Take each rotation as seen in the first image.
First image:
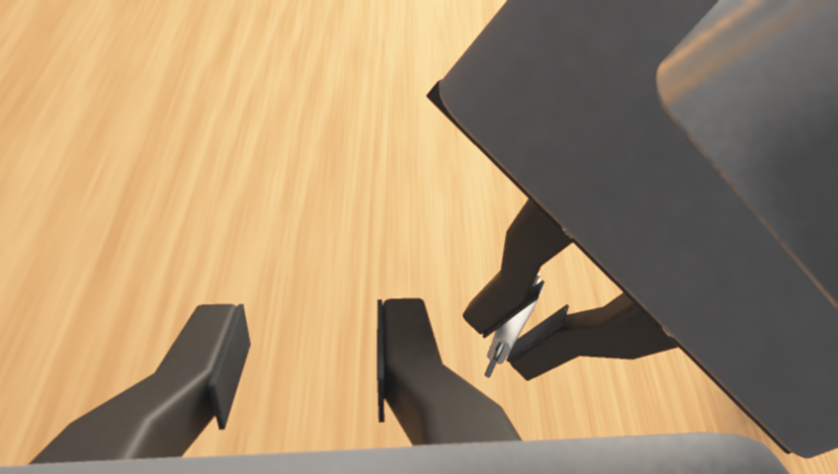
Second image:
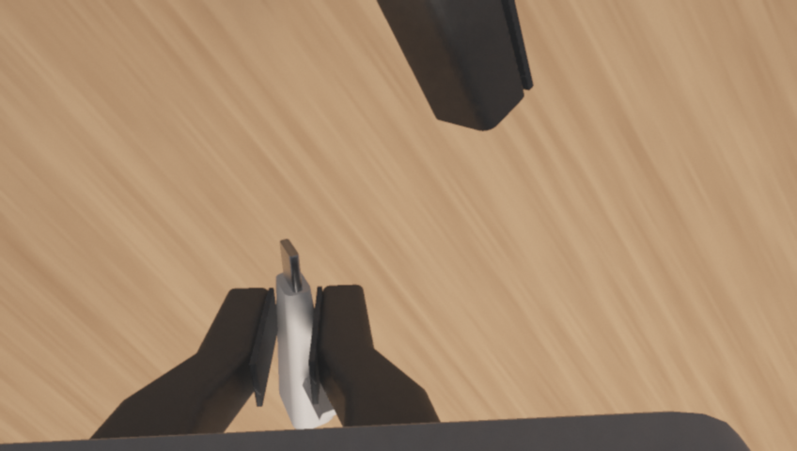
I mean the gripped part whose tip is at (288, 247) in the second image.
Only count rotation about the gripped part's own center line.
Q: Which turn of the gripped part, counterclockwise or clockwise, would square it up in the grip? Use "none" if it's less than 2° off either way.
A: Clockwise
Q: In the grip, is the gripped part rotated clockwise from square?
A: No
